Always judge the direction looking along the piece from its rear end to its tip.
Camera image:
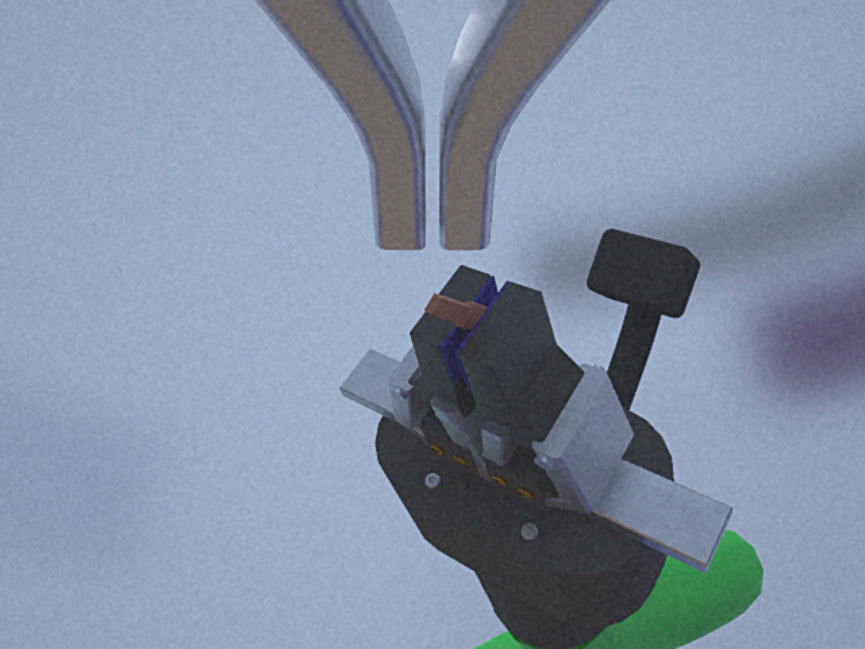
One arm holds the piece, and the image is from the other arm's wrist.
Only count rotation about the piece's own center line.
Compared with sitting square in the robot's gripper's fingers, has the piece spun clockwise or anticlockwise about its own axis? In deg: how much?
Anticlockwise, 13°
